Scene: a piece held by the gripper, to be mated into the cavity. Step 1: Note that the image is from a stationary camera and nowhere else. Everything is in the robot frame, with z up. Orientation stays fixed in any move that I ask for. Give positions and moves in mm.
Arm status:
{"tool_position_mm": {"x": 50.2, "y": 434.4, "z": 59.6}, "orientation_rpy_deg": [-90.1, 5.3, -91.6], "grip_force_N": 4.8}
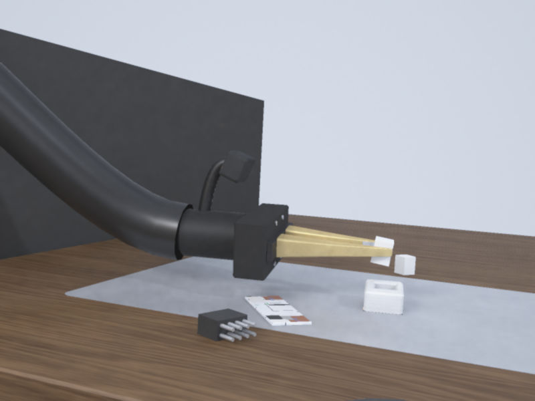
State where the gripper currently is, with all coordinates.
{"x": 50.2, "y": 434.4, "z": 59.6}

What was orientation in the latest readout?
[-90.1, 5.3, -91.6]
